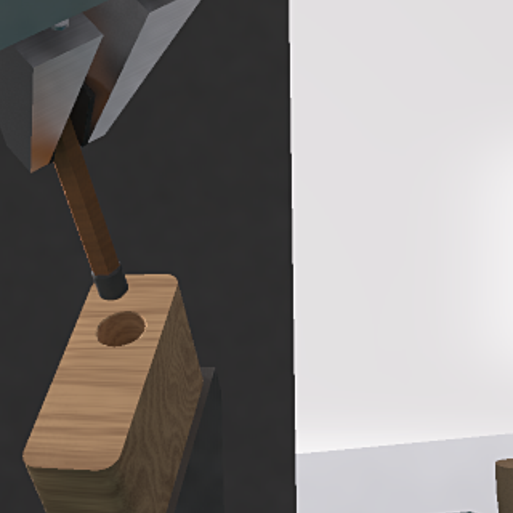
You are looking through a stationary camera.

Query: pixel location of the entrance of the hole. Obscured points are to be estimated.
(120, 328)

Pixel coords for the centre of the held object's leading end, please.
(114, 293)

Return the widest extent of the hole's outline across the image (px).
50 px

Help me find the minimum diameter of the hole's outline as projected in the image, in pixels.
31 px

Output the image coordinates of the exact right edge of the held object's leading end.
(126, 289)

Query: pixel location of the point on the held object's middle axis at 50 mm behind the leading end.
(66, 153)

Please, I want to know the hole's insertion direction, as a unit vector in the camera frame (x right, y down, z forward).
[0.26, 0.71, 0.65]

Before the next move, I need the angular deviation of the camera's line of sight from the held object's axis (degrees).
56 degrees

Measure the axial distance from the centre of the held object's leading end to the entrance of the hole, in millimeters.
16.4 mm

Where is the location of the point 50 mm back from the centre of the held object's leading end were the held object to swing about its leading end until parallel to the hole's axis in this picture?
(72, 157)

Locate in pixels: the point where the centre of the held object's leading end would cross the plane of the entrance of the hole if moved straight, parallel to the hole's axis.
(126, 332)

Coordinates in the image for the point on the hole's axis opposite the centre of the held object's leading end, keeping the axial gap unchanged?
(108, 289)

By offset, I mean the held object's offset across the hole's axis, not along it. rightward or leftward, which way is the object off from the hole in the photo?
rightward

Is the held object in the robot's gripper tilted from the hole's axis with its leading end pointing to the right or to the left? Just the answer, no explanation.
right

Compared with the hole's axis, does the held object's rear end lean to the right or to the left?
left

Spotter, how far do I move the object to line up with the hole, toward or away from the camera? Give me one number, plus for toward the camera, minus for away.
-2.6 mm

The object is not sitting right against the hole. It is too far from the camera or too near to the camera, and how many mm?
Too near to the camera, by 2.6 mm.

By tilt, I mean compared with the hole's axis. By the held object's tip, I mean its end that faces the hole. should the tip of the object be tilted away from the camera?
yes
